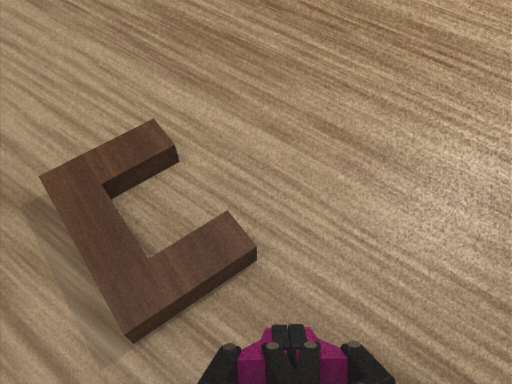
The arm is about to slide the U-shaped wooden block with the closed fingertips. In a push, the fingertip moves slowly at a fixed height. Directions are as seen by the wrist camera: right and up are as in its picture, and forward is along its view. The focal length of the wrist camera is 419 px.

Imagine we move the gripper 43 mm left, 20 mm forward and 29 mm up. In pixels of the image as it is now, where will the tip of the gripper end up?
[188, 262]

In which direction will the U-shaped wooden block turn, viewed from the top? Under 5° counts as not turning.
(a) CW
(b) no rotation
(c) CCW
b

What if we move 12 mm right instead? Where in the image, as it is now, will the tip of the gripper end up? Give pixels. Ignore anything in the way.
[317, 345]
